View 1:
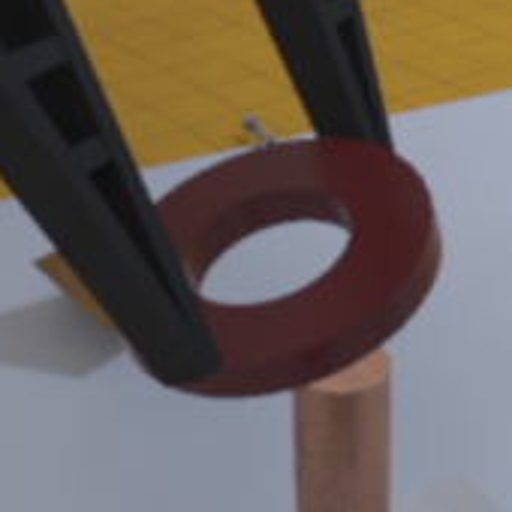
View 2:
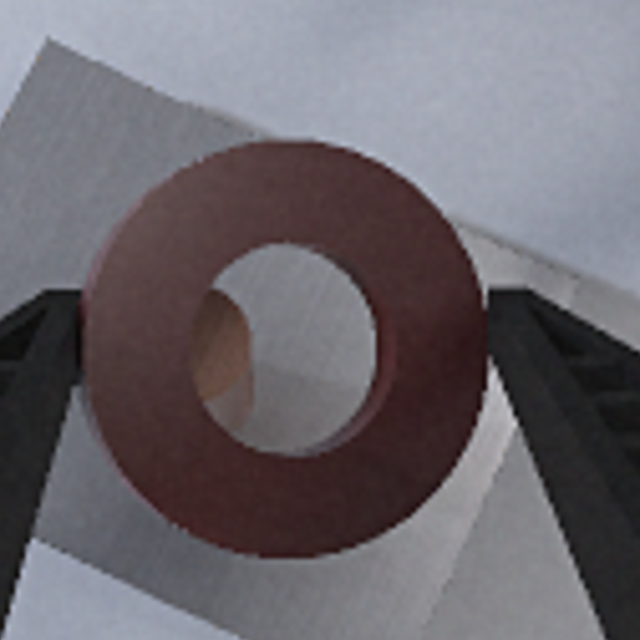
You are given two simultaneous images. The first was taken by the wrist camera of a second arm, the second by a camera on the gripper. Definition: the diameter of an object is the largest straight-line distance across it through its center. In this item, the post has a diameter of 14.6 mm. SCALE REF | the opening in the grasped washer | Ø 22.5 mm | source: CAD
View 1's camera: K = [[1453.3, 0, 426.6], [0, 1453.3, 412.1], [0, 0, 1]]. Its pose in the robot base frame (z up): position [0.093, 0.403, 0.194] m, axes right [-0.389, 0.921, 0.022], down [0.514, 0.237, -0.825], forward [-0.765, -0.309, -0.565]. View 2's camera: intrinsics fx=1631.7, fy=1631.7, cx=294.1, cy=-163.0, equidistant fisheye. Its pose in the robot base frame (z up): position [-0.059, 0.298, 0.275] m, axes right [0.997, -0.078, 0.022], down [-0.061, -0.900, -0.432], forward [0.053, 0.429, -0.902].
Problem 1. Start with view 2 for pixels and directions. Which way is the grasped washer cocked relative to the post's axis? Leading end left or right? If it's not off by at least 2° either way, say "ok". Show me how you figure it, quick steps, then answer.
Leading end at (278, 349)
10 mm back along its center line: (308, 350)
If it were straight, that would be at (279, 336)
The difference has a component of 29.2 px right
At about 9.94 px/mm, that's 29.2 / 9.94 = 2.9 mm
Its top leans asin(2.9 / 10) = 17° that way, so its leading end points left
=> Left
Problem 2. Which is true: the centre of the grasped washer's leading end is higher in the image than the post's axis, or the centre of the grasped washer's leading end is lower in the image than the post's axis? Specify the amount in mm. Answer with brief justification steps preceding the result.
Leading end at (278, 349), post at (189, 342)
Gap along the axis ≈ 18.3 mm
Pushed straight on, it lands at (276, 369)
Its miss has a component of 25.8 px down in the image
Scale that way ≈ 8.31 px/mm
Offset = 25.8 / 8.31 = 3.1 mm
=> Lower, 3.1 mm
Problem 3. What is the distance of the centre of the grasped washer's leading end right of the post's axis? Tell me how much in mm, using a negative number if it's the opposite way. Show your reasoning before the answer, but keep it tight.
Leading end at (278, 349), post at (189, 342)
Gap along the axis ≈ 18.3 mm
Pushed straight on, it lands at (276, 369)
Its miss has a component of 86.6 px right
Scale that way ≈ 8.52 px/mm
Offset = 86.6 / 8.52 = 10.2 mm
=> 10.2
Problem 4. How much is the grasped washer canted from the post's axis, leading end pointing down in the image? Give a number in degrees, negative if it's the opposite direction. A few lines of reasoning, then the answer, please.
Leading end at (278, 349)
10 mm back along its center line: (308, 350)
If it were straight, that would be at (279, 336)
The difference has a component of 13.1 px down in the image
At about 9.69 px/mm, that's 13.1 / 9.69 = 1.4 mm
Its top leans asin(1.4 / 10) = 8° that way, so its leading end points up in the image
=> -8
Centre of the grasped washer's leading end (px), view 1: (280, 277)
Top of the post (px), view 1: (341, 364)
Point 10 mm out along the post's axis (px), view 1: (340, 303)
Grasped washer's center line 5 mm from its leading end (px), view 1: (268, 249)
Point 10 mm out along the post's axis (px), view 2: (186, 330)
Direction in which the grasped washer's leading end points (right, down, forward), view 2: [-0.31, 0.28, 0.91]
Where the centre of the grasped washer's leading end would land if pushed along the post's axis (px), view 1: (285, 392)
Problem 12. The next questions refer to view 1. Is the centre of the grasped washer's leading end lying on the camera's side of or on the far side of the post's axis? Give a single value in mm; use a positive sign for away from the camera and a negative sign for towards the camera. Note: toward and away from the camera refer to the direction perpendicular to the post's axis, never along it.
-7.0
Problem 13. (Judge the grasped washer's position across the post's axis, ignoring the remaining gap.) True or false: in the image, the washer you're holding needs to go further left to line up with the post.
False
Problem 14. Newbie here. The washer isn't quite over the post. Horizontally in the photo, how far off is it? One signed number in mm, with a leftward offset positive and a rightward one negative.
+8.0 mm
